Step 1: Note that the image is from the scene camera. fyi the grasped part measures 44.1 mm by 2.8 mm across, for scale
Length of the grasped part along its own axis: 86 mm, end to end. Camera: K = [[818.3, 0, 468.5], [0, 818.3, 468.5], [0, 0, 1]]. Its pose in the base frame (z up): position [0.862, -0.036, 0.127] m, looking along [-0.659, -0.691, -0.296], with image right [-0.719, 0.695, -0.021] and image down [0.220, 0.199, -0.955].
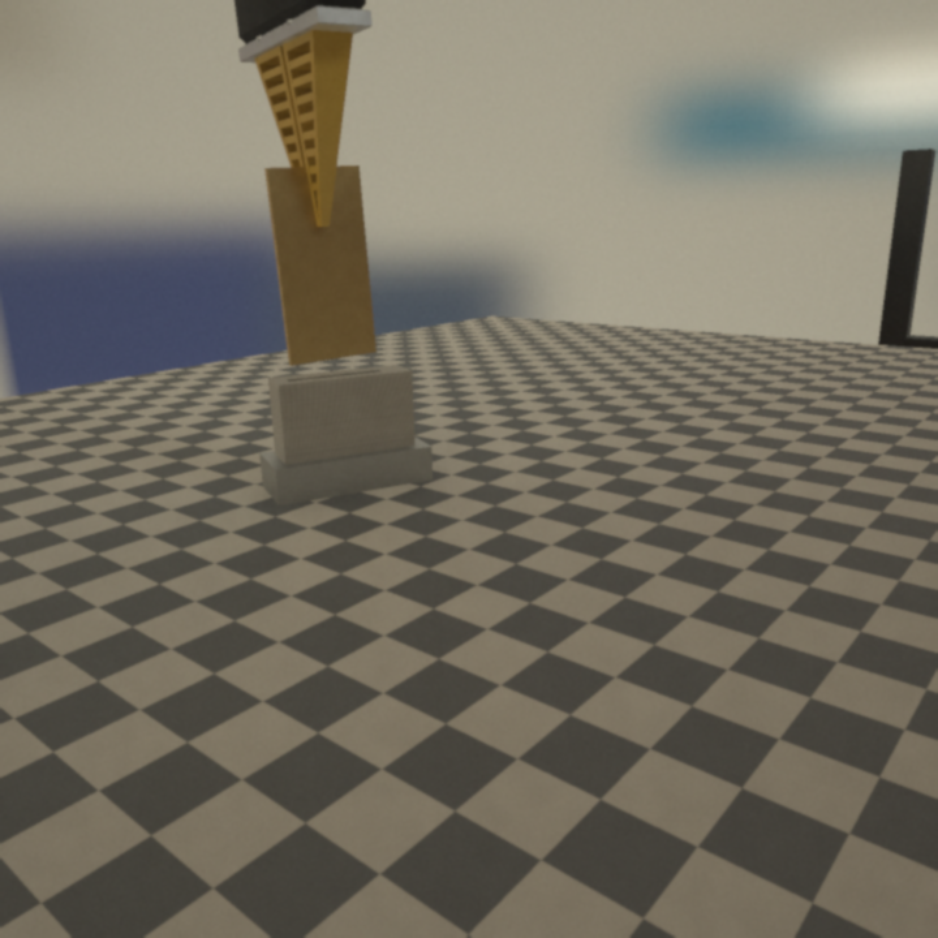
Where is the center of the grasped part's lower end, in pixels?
(334, 358)
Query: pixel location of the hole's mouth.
(335, 375)
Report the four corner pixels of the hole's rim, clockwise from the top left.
(286, 379), (378, 370), (382, 371), (288, 381)
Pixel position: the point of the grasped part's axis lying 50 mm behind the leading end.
(322, 249)
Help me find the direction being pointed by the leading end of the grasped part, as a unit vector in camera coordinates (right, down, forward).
[0.06, 0.95, 0.31]
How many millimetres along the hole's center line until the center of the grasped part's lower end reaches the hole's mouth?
8 mm
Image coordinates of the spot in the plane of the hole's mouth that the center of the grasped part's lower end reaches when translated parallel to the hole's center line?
(335, 375)
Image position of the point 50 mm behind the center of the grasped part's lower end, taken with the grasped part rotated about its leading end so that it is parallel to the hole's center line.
(326, 249)
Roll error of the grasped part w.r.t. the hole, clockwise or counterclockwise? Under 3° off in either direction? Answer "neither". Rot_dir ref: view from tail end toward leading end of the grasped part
Counterclockwise
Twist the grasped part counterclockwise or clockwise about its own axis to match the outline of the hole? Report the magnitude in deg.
Clockwise, 7.6°
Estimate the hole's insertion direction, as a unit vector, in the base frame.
[0.00, 0.00, -1.00]
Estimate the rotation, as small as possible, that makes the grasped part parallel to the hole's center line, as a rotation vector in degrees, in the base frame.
[-1, -2, 0]
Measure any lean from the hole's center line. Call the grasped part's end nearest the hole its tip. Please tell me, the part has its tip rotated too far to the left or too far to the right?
Too far to the right.
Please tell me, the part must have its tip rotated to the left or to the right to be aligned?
To the left.
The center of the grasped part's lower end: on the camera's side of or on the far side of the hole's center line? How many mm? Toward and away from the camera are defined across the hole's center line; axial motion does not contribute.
Can't tell exactly from this view: probably between 6 mm to the camera's side and 9 mm to the far side. I'd look again from closer, or from another side.
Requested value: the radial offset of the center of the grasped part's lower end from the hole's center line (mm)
0 mm
